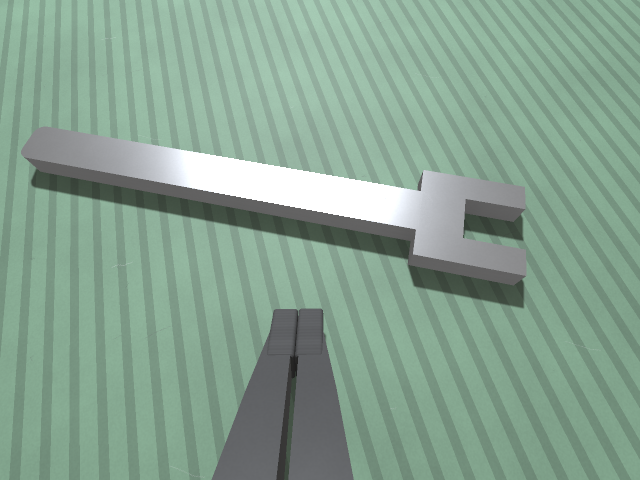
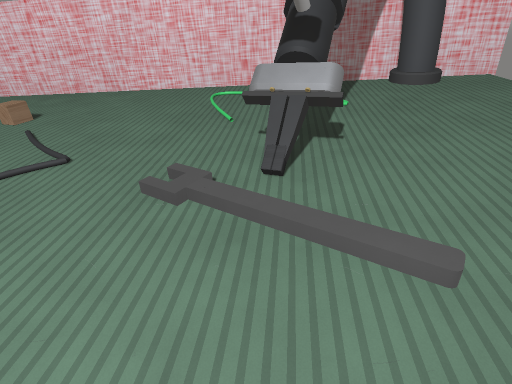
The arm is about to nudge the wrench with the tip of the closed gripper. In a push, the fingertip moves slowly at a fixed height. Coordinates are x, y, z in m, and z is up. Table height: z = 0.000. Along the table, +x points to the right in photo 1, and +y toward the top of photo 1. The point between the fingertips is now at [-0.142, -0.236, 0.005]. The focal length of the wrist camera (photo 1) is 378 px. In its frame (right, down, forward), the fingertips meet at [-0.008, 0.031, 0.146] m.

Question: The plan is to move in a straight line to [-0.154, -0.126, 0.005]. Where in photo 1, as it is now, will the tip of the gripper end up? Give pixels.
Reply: [282, 107]

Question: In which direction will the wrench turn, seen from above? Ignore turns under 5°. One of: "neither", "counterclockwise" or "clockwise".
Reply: counterclockwise
